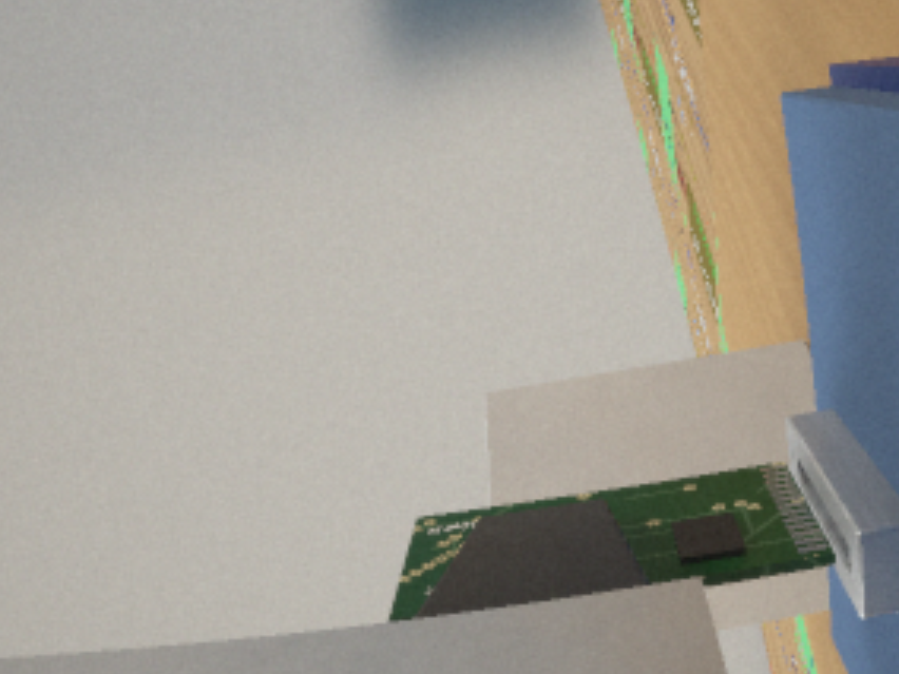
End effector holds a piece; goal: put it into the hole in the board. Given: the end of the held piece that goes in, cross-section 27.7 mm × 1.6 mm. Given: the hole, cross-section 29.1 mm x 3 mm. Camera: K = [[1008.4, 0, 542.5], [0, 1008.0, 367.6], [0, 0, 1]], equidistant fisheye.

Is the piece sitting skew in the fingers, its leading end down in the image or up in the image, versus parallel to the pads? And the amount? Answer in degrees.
1° down

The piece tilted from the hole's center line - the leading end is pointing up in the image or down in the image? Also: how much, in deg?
0°
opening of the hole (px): [819, 507]
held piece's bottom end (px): [808, 508]
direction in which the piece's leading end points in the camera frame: [0.99, -0.15, -0.06]
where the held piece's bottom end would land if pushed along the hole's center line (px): [819, 506]
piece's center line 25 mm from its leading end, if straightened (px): [616, 541]
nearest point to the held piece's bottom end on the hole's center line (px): [808, 509]
